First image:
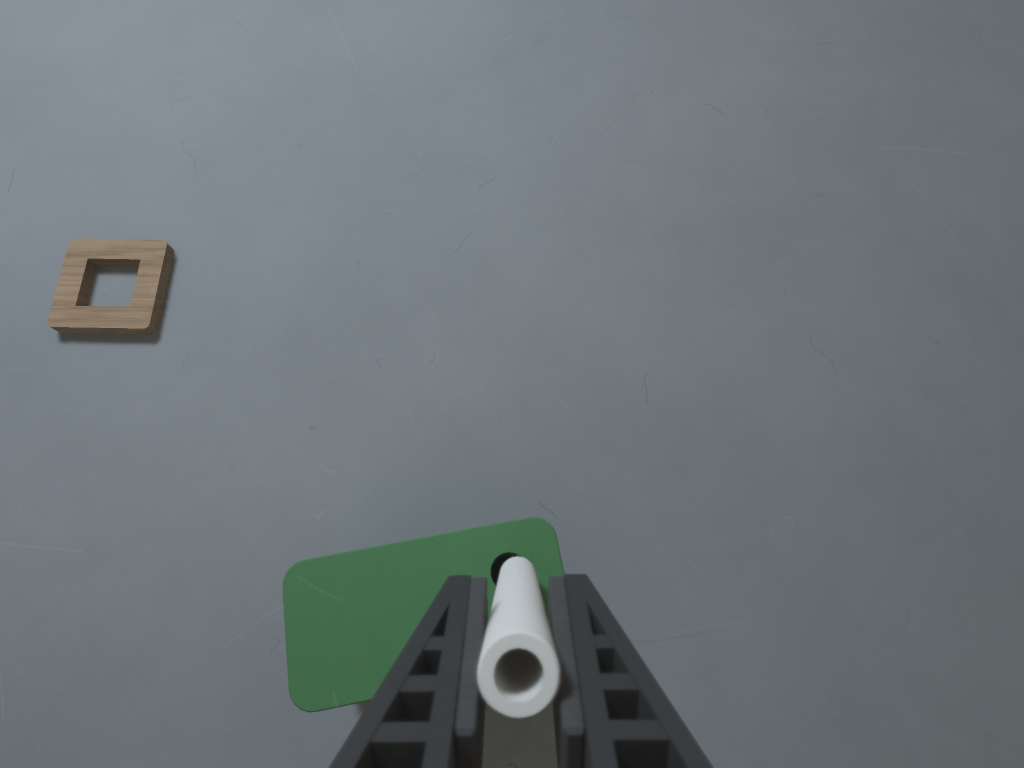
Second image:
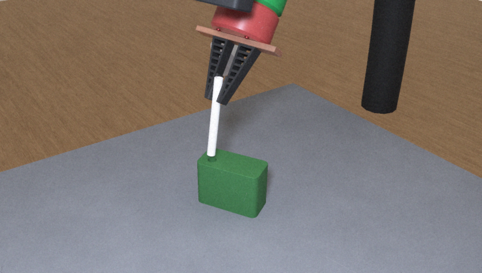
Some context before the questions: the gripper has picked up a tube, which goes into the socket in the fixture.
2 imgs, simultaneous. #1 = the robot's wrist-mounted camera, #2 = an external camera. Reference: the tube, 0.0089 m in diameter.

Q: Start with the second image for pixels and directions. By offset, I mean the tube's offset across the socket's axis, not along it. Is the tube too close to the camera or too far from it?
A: Too far

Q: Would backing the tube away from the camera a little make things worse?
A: Yes

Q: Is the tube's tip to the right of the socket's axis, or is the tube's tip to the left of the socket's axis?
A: Left

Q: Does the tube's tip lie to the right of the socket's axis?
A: No

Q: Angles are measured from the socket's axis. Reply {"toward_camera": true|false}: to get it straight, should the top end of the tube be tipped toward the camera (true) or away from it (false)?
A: {"toward_camera": true}

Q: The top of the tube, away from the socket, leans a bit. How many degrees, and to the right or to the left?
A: 6° to the right

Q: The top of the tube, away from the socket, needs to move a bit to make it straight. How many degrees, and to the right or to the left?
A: 6° to the left
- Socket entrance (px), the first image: [509, 571]
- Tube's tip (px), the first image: [517, 575]
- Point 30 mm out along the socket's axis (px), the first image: [511, 569]
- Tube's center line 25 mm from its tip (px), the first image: [517, 590]
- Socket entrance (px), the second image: [212, 159]
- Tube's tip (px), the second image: [211, 154]
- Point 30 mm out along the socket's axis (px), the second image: [211, 135]
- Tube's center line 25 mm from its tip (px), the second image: [213, 133]
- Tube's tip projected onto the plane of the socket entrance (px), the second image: [211, 158]
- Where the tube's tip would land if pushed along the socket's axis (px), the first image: [517, 575]

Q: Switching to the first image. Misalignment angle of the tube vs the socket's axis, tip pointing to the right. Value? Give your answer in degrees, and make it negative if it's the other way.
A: 2

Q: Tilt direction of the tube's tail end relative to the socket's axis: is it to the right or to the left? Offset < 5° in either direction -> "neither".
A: neither

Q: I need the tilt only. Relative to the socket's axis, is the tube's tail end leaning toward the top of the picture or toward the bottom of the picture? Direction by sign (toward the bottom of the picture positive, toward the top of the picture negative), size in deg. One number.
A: 7

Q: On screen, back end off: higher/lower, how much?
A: Lower, 7°
